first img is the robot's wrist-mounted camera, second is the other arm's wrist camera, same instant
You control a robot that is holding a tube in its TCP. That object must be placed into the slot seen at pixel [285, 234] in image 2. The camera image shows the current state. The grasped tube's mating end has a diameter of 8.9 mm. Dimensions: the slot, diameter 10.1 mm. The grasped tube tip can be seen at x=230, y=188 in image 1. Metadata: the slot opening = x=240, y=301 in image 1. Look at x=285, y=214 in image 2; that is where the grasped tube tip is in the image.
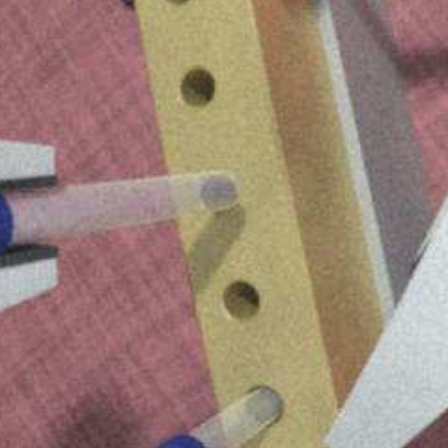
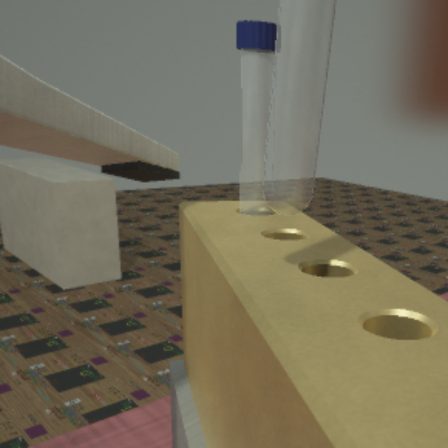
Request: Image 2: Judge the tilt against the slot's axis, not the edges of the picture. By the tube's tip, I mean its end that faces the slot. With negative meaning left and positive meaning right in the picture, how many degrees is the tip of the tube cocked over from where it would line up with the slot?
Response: -4°
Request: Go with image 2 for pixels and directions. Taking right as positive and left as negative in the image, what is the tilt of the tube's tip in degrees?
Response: -4°
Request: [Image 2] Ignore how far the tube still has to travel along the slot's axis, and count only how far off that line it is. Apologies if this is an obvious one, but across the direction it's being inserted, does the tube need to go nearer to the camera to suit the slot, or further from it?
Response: further
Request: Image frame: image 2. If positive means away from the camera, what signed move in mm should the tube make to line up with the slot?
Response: +29.2 mm
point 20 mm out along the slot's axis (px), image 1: x=204, y=315
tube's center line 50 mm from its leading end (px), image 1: x=102, y=206
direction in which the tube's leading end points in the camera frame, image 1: [0.40, 0.00, 0.92]
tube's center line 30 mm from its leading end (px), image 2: x=304, y=32
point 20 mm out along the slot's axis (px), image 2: x=288, y=147
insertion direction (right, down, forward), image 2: [-0.06, 0.95, 0.31]
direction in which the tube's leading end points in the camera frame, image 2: [-0.14, 0.95, 0.27]
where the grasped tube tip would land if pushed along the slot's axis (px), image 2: x=283, y=271
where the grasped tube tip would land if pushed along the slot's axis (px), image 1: x=248, y=186
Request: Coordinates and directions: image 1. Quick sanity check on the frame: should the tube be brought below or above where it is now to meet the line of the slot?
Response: Below
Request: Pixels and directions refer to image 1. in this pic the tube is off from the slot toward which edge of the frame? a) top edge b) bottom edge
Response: a
